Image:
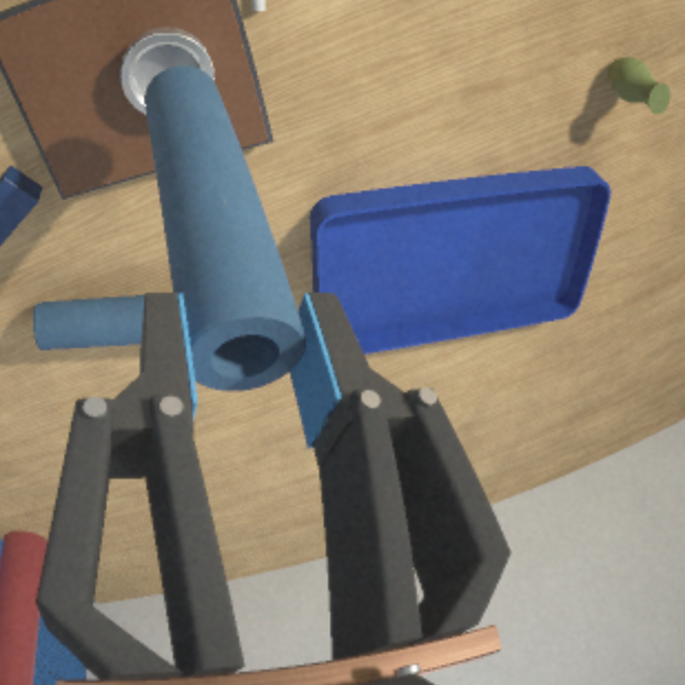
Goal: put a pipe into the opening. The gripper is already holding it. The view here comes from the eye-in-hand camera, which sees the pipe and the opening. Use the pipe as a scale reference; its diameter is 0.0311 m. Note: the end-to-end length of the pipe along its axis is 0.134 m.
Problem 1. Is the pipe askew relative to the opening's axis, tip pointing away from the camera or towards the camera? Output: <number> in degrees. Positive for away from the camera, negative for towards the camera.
-7

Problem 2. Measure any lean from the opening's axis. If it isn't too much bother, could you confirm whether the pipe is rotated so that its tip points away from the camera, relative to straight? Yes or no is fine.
No

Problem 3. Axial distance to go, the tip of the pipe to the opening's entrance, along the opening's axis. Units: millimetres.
Hard to tell from this far: roughly 22 to 51 mm. A closer look would help.

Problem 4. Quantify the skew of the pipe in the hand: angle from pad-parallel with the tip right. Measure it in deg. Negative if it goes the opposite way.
0

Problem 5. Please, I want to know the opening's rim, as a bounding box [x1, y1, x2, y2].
[133, 45, 201, 108]

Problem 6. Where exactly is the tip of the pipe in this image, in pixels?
(181,99)

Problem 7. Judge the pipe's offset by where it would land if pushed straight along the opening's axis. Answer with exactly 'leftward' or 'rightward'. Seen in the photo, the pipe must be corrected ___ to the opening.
leftward

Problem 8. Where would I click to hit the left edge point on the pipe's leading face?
(144,105)

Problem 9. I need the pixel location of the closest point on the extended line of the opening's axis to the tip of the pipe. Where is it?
(170,99)

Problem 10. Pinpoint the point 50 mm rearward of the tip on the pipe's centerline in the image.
(199,163)

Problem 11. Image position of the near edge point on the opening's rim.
(162,46)

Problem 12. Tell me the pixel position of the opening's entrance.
(167,77)

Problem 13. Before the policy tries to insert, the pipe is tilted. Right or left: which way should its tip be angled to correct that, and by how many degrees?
Right, 3 degrees

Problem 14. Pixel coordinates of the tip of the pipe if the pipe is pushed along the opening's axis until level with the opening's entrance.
(177,78)

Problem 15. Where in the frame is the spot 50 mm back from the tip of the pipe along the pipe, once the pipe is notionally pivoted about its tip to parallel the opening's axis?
(190,148)
